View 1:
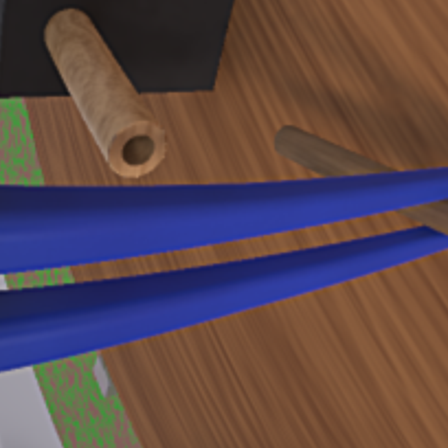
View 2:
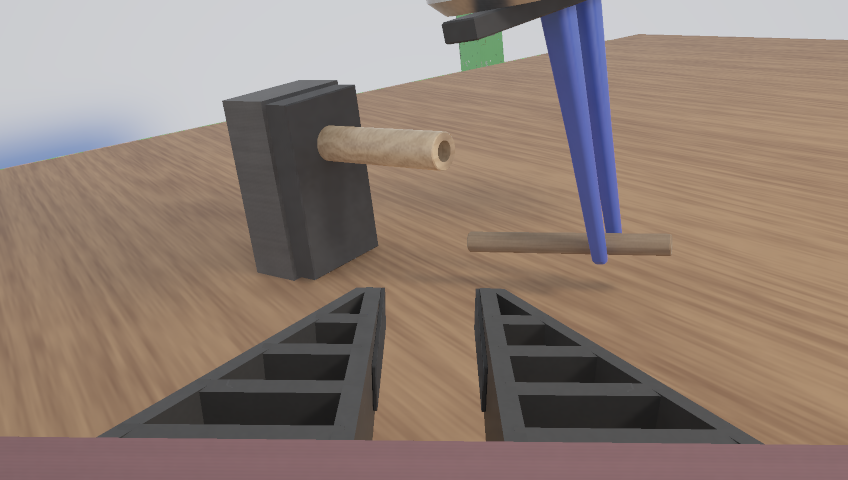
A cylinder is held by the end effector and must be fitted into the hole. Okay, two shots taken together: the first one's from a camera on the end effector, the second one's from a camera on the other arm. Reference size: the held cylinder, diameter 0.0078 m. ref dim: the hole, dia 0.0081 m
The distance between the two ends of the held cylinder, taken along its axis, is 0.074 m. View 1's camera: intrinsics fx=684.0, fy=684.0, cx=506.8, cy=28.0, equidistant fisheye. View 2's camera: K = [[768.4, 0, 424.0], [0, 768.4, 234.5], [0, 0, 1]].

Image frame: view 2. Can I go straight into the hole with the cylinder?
No. Swing the cylinder's rear end 6° down in the image and 15° closer to the camera, pivoting on its tip. Move the cylinder 32.8 mm up in the image and 15.8 mm closer to the camera. Then slide it straight in.

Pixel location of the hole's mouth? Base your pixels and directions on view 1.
(138, 150)

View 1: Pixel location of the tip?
(286, 140)

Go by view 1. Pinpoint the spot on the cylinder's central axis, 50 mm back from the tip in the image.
(435, 207)

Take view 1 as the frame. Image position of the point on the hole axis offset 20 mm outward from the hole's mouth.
(175, 206)

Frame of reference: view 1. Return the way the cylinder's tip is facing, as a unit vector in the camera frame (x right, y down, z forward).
[-0.79, -0.15, 0.60]

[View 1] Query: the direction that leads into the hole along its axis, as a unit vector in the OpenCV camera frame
[-0.72, -0.42, 0.55]

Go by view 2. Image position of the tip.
(469, 241)

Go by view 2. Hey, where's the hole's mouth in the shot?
(444, 151)

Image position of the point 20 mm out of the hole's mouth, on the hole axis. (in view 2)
(489, 154)

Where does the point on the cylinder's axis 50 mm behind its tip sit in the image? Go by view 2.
(601, 243)

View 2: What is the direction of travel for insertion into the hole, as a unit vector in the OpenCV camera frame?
[-0.79, -0.12, 0.60]

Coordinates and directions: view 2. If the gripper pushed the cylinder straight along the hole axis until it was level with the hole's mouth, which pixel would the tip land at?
(458, 239)

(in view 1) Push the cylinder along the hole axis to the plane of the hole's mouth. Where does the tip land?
(274, 128)

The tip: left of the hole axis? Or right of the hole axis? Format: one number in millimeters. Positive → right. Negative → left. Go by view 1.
+28.4

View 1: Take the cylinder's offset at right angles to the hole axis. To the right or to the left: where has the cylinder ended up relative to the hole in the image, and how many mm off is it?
To the right, 28.4 mm
